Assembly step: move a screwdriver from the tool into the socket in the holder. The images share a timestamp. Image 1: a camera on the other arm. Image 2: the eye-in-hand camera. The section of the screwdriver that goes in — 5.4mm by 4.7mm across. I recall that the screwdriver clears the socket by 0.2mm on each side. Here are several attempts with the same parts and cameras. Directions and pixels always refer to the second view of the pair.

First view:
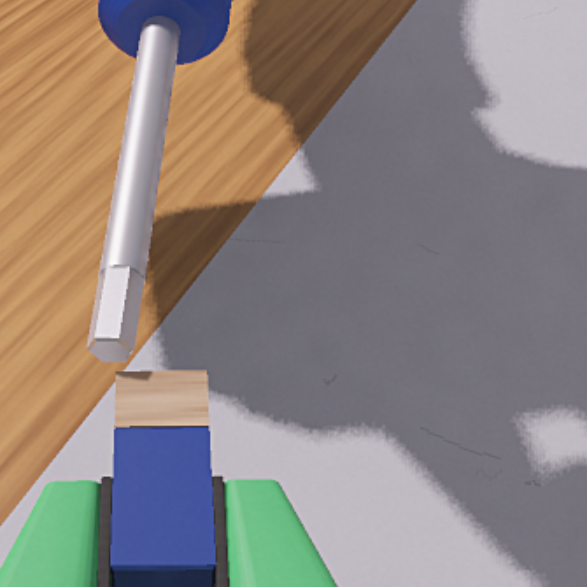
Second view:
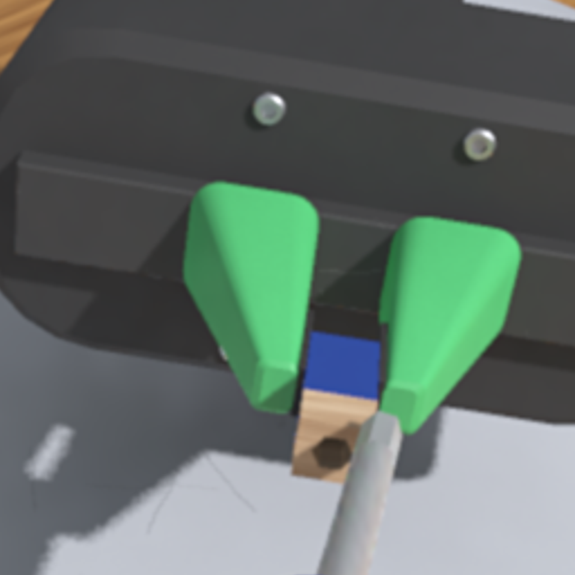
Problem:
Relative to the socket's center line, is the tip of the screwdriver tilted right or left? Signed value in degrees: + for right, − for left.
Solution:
6
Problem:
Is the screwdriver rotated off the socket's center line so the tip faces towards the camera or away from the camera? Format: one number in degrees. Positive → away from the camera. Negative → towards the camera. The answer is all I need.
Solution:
9
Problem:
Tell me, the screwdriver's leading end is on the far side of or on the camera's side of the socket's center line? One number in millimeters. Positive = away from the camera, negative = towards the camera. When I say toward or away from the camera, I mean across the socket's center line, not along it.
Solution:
-5.4
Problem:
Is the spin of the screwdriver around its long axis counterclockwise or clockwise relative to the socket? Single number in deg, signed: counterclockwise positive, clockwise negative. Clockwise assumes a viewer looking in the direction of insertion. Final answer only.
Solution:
-6
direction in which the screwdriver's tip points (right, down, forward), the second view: [0.16, -0.41, 0.90]
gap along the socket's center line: 1.5 mm

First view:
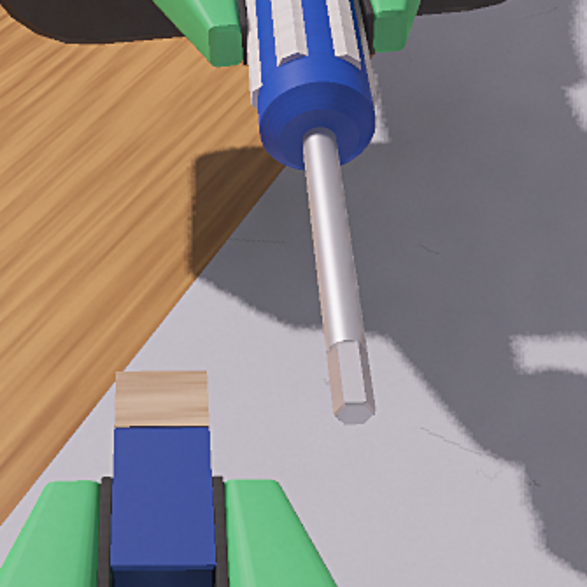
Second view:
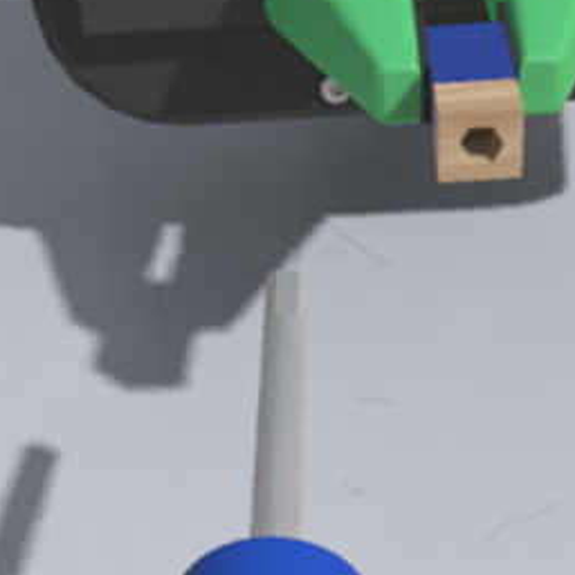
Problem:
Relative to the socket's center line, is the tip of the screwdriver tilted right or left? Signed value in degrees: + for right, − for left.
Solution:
1
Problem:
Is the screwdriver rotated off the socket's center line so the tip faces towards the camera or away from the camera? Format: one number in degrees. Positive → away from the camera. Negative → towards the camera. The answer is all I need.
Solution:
2
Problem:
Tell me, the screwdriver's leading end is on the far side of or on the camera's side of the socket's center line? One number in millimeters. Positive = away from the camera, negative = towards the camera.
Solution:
12.2
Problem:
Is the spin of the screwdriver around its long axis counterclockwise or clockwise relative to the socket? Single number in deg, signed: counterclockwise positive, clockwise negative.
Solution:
-5
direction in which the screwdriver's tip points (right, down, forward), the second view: [0.02, -0.63, 0.77]
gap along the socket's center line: 7.4 mm

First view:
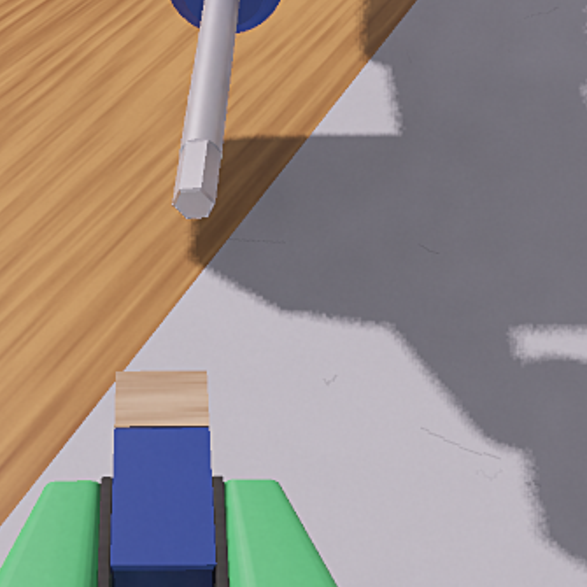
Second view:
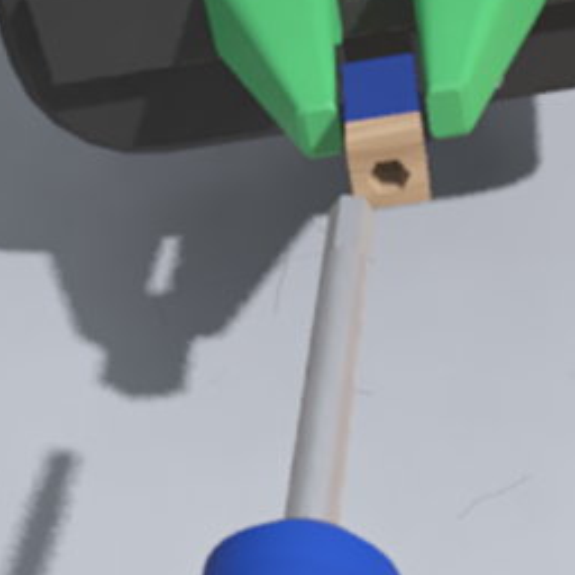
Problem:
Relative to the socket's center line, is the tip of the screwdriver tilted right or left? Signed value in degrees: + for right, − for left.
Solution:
6
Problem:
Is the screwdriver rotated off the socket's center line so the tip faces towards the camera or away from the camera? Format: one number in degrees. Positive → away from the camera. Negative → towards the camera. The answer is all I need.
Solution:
-4
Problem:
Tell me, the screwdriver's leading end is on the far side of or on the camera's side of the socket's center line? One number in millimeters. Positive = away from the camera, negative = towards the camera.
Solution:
-9.4
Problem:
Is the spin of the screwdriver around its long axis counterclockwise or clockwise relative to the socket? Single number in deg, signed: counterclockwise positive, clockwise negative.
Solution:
-11
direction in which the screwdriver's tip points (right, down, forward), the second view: [0.11, -0.73, 0.67]
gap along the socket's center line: 21.4 mm

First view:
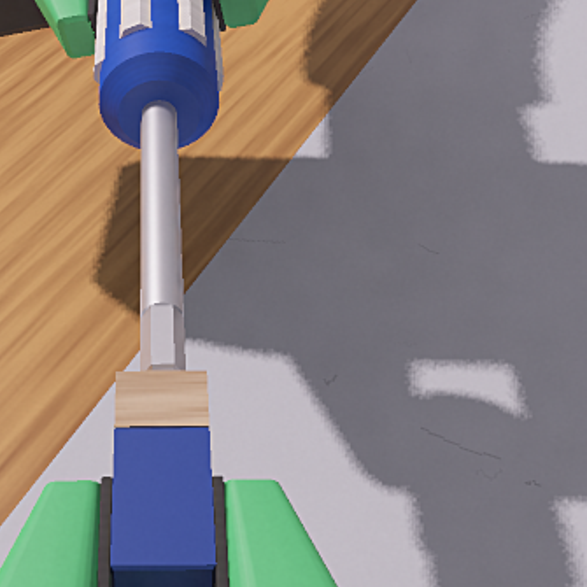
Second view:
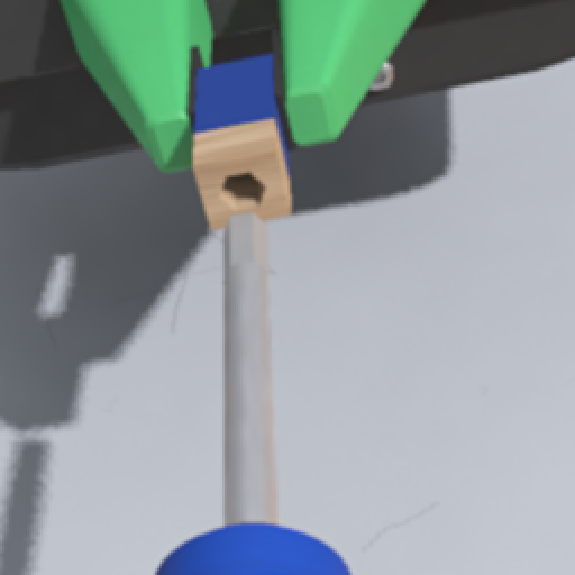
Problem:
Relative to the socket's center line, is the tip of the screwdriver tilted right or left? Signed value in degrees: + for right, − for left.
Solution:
-1
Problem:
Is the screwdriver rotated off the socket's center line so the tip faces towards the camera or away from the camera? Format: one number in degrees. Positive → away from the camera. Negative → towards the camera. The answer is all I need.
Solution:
-2
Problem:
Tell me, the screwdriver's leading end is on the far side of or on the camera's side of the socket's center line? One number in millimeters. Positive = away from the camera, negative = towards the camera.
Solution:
2.2
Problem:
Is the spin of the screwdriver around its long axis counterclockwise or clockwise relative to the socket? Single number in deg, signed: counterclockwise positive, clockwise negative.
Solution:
-1
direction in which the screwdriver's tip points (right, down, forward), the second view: [-0.04, -0.71, 0.70]
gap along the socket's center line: 4.4 mm

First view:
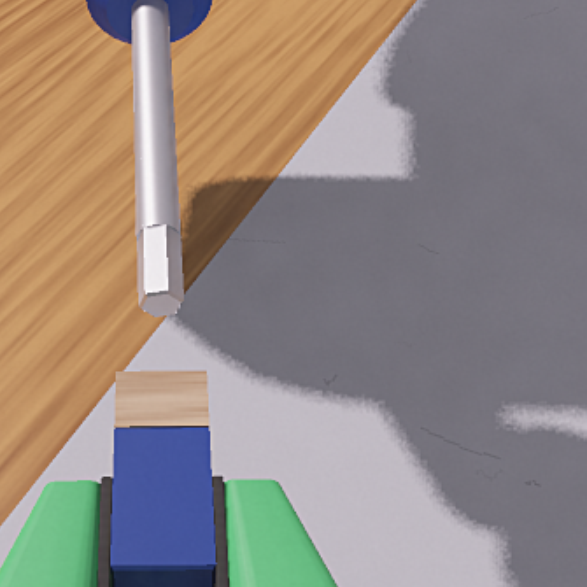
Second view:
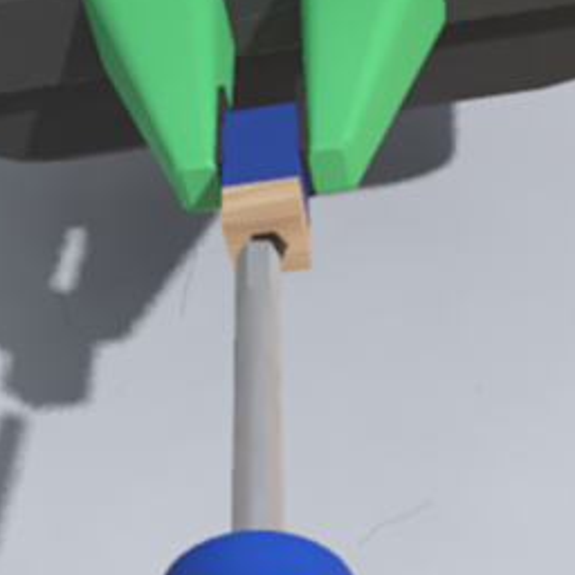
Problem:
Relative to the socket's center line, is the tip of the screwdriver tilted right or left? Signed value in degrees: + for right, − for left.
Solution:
0
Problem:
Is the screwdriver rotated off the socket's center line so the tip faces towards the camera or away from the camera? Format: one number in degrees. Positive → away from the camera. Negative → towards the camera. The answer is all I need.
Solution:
7
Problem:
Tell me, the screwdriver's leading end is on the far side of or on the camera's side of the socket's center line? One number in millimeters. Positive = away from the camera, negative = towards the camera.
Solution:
-6.0
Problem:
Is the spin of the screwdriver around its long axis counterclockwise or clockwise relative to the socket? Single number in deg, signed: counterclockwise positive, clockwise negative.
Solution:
-12
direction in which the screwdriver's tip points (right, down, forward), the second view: [-0.02, -0.67, 0.74]
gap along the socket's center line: 8.4 mm
